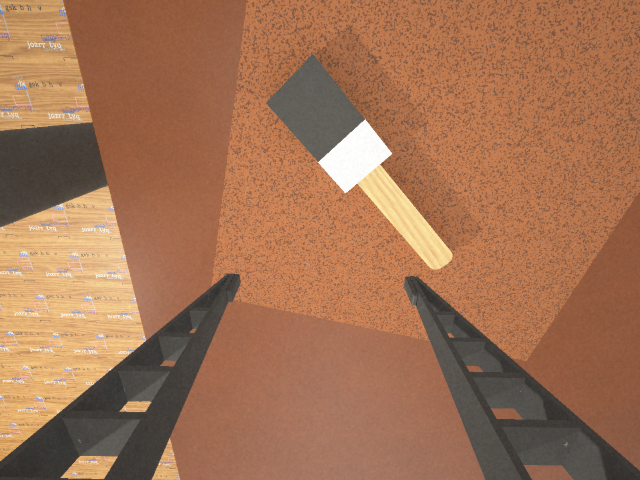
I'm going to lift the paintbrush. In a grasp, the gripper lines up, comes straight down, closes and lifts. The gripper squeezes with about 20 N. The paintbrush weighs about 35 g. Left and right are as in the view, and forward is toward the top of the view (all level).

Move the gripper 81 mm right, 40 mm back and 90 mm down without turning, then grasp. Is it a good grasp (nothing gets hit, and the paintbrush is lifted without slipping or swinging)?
No

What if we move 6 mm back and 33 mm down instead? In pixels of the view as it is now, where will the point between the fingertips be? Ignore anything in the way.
(322, 257)

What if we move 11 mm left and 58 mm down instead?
(304, 229)

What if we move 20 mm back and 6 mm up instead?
(321, 326)

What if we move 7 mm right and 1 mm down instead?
(337, 278)
